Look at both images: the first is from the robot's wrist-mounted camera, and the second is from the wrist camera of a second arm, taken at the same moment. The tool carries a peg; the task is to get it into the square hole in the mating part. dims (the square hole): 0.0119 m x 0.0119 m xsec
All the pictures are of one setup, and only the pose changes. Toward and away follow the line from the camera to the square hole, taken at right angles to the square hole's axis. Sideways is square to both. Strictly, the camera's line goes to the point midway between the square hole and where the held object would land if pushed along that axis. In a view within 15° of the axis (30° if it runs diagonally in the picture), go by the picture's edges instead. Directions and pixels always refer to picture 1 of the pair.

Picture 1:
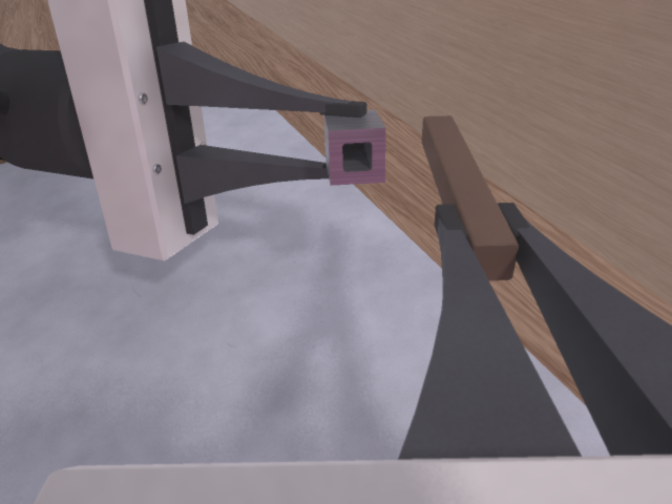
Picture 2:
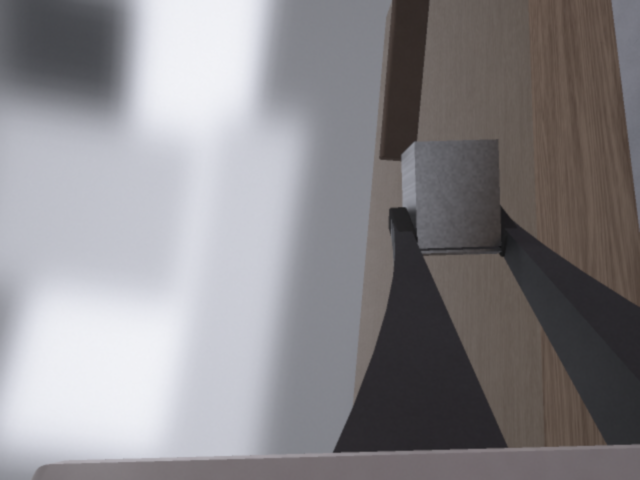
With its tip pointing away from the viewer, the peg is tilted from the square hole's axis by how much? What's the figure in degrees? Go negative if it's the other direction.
-2.8
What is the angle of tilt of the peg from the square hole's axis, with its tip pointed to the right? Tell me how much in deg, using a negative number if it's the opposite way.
6.9
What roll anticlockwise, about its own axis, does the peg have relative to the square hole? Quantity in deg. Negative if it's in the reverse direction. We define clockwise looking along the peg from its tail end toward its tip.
0.0
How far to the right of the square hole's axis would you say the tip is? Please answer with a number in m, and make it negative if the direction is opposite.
0.0320
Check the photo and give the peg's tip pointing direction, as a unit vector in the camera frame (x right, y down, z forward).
[0.00, -0.56, 0.83]
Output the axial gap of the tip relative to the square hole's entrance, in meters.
0.0015 m

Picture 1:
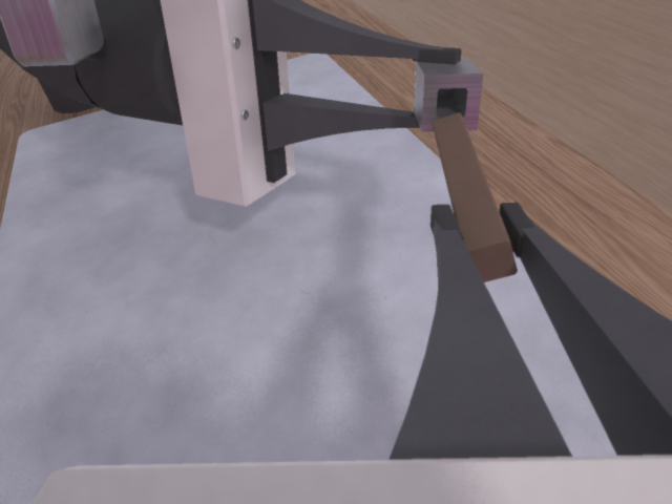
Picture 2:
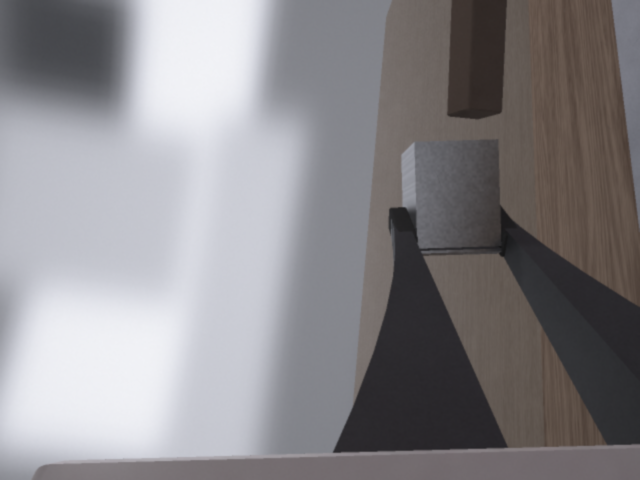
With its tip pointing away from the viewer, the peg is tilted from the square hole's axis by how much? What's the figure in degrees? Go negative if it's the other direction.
-1.3
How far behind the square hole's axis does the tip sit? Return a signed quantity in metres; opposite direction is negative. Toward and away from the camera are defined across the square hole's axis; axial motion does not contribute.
0.0058
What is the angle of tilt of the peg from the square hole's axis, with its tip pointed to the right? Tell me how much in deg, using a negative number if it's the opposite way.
3.9
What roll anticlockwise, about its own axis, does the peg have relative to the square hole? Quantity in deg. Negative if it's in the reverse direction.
19.5
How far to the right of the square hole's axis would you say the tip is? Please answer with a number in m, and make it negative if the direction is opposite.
-0.0056
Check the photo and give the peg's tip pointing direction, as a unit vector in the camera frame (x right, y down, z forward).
[0.06, -0.56, 0.83]
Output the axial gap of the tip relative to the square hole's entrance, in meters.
0.0090 m

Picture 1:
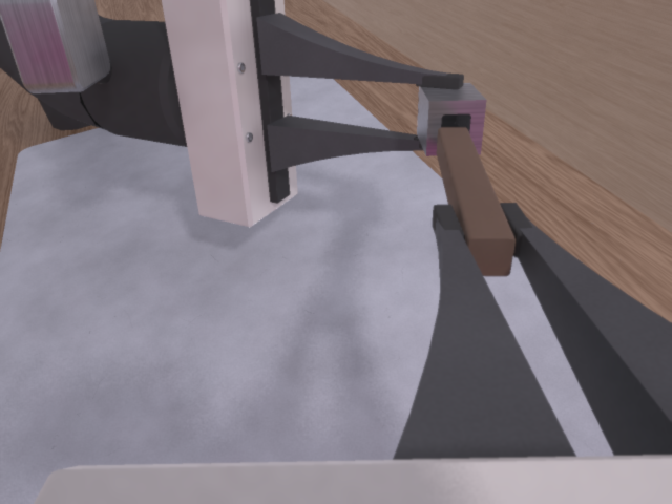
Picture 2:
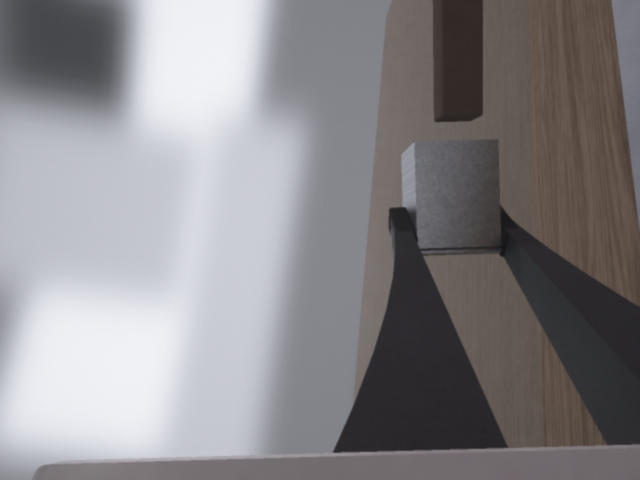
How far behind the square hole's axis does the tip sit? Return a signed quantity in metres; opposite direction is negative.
0.0009
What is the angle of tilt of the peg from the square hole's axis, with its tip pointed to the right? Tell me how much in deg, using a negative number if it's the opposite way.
3.8
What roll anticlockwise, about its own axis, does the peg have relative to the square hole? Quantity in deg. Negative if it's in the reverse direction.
0.0
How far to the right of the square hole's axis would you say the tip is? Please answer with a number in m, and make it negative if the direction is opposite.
-0.0039
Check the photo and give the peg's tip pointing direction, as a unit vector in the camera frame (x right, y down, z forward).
[0.08, -0.50, 0.86]
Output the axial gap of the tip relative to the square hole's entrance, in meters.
0.0077 m
